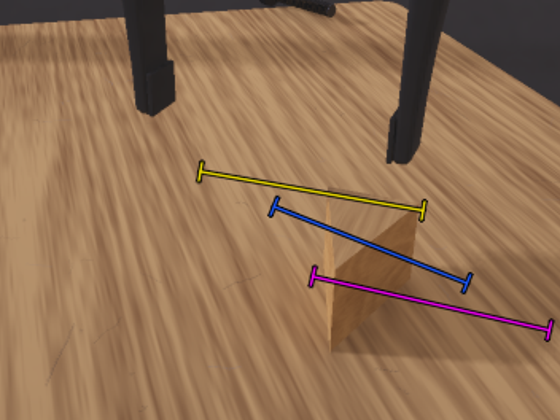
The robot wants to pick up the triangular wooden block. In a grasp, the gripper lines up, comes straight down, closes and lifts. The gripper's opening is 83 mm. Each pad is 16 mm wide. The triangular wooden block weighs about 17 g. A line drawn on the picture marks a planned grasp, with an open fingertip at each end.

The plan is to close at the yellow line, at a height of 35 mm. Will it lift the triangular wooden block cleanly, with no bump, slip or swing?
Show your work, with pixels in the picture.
Open fingertips: (200, 171) and (423, 210)
Way in: clear.
Between the pads: nothing. They close 3 mm short of it.
Answer: No
